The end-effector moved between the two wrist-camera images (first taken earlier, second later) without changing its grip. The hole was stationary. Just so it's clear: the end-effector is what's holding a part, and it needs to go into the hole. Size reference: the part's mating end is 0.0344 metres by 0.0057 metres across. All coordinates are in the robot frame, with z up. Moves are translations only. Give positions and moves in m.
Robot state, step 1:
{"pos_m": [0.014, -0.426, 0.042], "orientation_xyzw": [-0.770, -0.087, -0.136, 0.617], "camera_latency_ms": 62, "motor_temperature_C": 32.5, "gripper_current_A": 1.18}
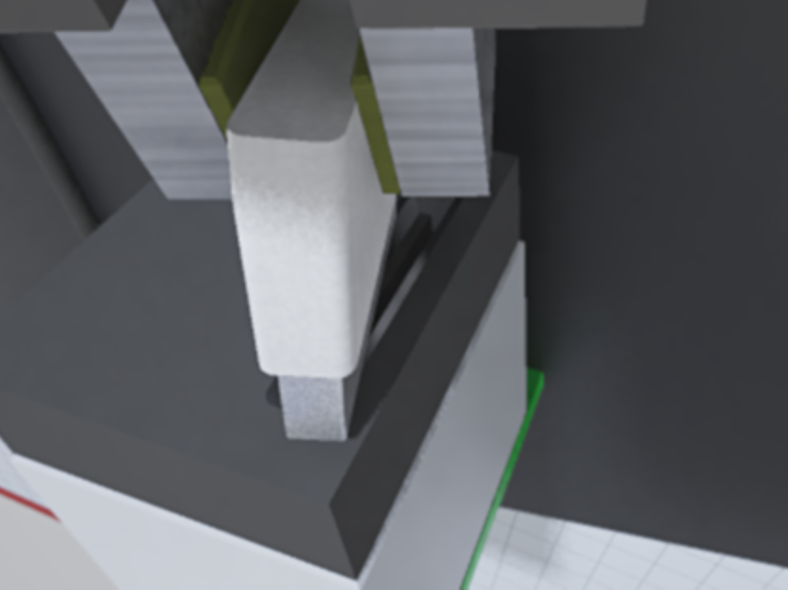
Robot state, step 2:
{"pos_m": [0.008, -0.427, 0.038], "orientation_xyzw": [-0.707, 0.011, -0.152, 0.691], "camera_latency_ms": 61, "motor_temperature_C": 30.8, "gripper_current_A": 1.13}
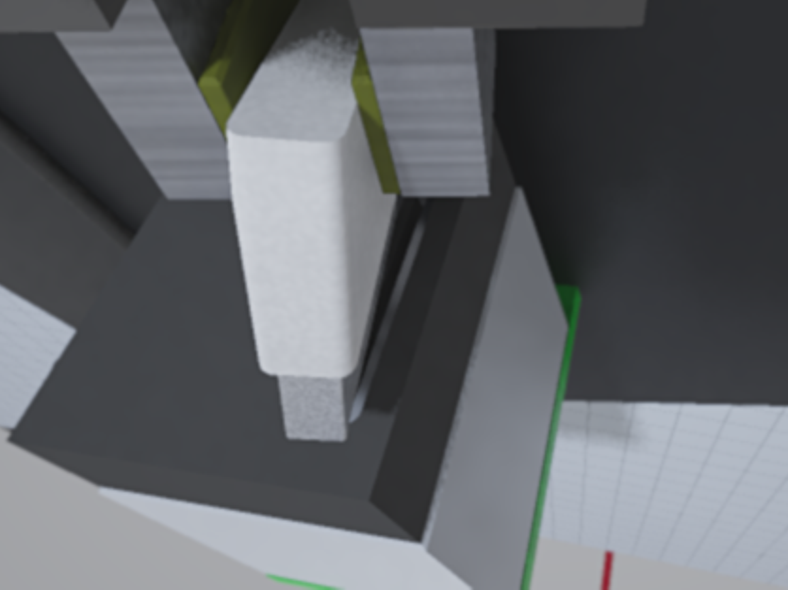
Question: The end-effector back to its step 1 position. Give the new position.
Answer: [0.014, -0.426, 0.042]
